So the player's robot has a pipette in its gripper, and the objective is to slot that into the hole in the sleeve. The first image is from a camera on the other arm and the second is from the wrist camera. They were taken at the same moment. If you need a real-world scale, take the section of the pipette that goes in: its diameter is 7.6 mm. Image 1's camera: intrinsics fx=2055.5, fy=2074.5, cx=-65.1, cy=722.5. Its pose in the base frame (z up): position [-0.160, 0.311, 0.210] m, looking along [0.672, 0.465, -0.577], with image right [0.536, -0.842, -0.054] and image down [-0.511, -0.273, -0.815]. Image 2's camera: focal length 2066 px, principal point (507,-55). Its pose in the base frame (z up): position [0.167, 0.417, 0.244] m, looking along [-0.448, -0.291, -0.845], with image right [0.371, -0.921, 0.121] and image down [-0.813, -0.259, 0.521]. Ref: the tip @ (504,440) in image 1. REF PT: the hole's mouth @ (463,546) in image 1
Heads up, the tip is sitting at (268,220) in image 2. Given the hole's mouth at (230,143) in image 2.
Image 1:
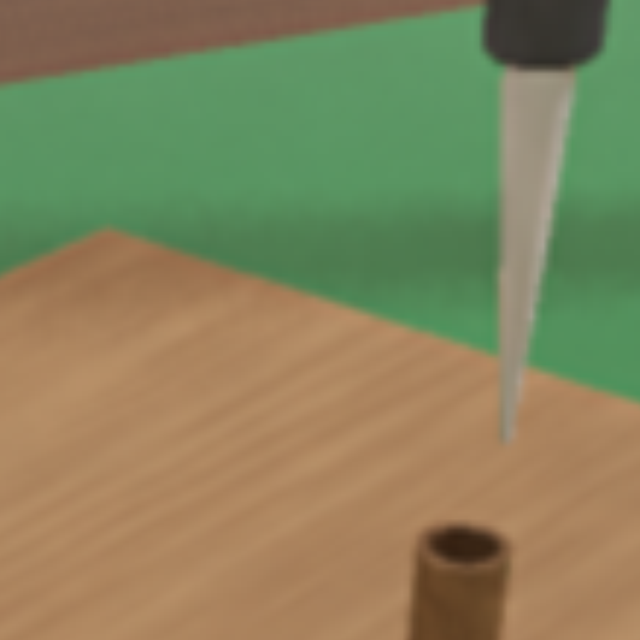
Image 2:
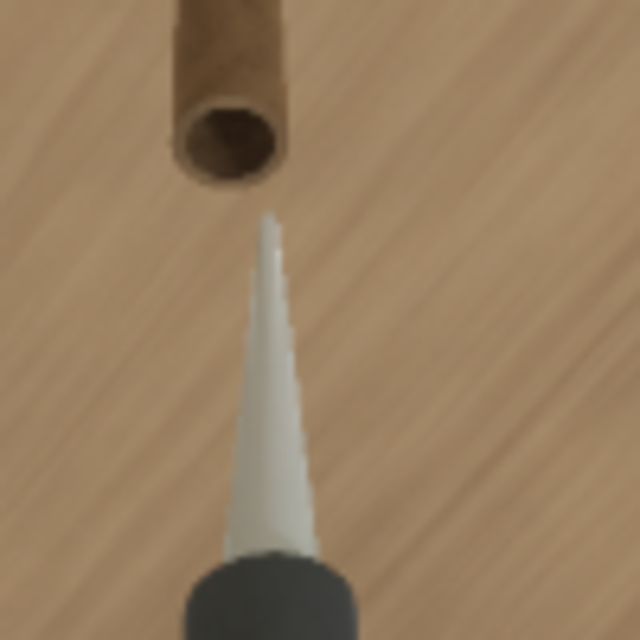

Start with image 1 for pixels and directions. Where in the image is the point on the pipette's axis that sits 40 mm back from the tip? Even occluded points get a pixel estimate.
(537,97)
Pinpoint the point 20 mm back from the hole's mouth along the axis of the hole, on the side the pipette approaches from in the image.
(480,394)
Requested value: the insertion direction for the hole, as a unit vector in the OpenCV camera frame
[0.05, 0.82, 0.58]
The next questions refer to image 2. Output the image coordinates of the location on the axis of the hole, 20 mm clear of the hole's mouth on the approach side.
(232,279)
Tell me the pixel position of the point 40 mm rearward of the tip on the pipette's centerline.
(270,556)
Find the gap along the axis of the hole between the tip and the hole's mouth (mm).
13.6 mm
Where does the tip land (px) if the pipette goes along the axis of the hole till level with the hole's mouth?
(264,131)
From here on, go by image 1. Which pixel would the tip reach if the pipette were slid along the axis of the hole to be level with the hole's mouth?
(492,542)
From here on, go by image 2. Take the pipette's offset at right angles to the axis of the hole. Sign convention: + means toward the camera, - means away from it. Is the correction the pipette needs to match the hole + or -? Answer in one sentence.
The correction is -.
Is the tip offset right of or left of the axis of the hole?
right
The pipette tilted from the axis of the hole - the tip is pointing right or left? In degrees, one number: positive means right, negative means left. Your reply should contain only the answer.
+1
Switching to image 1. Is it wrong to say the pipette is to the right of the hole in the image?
No
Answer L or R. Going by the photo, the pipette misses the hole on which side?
R
